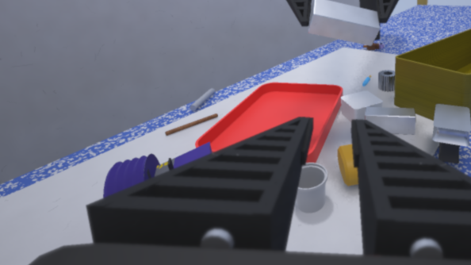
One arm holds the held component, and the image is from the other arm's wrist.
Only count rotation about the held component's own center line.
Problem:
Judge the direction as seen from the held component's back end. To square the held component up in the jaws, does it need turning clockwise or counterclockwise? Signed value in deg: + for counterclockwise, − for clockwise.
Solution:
-18.8
